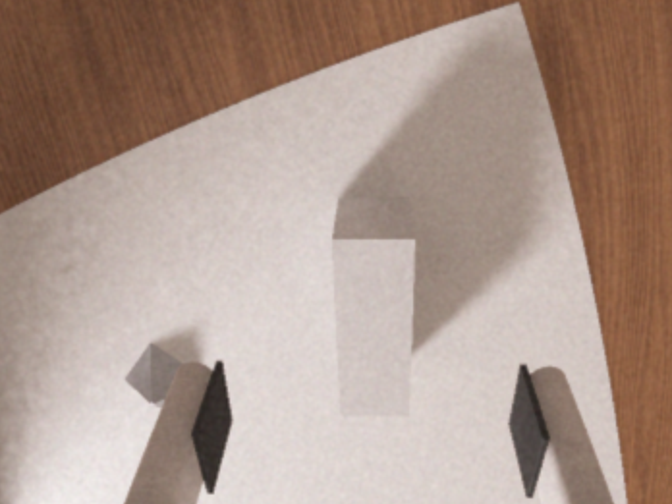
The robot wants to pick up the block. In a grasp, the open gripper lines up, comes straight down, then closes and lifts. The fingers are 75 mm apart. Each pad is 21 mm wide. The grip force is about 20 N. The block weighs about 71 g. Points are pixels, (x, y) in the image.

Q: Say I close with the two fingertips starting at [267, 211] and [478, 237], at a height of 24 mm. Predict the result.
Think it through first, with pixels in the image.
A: Way in: clear.
The fingers overlap it by 12 mm from their tips.
Width at the pads: 28 mm
Once gripped, the pads press on it about 5° from head-on.
Weight: about 71 g
Center of mass: [374, 310], 36 mm horizontally from the middle of where it's gripped
The pads can hold that.
Answer: It's held firmly, and lifts cleanly.
